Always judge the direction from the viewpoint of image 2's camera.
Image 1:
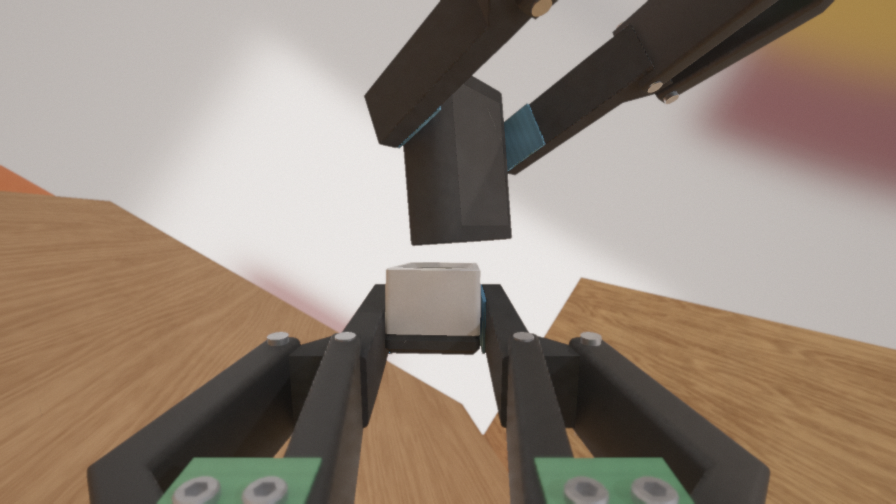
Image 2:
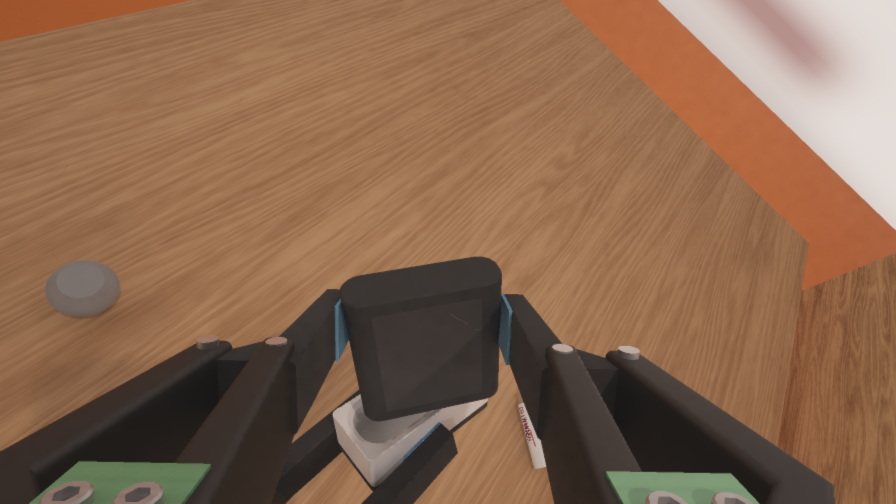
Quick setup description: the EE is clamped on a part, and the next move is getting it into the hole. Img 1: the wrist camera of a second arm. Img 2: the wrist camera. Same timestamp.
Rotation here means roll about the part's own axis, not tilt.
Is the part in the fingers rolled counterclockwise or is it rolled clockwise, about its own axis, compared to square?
counterclockwise
